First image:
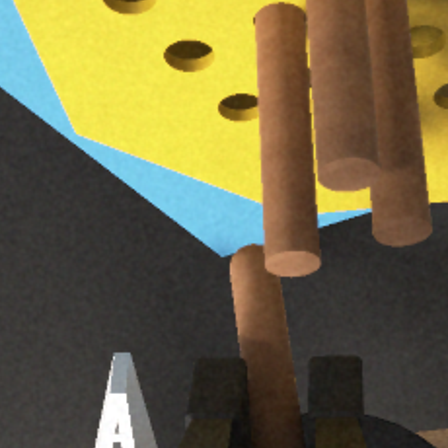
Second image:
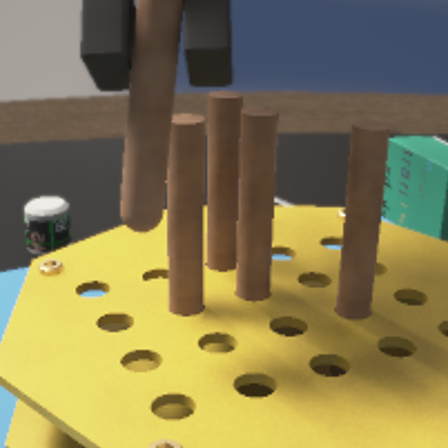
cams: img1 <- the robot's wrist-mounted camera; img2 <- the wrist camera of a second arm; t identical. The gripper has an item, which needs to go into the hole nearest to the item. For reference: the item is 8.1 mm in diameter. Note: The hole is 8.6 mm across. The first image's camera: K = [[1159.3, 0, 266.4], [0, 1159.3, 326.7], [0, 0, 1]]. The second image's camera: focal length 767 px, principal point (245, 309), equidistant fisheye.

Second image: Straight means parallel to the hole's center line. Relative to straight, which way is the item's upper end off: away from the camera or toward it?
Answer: Its upper end is off away from the camera.
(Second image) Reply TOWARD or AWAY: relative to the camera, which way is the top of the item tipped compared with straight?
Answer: AWAY
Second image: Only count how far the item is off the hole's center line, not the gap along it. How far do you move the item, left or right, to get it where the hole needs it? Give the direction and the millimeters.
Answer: 0.8 mm left
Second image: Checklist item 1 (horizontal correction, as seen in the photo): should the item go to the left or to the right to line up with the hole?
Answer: Left
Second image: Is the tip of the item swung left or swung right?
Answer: It's swung left.
